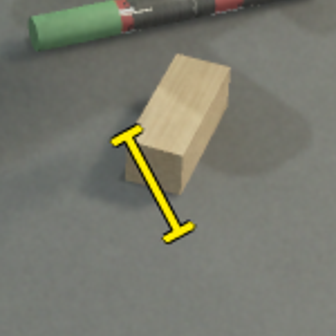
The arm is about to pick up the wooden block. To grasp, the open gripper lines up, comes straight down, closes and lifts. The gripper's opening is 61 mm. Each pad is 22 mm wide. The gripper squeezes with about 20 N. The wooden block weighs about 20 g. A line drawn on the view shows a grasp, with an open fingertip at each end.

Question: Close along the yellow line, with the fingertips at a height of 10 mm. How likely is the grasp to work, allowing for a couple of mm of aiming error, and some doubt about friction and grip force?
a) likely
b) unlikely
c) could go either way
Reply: b
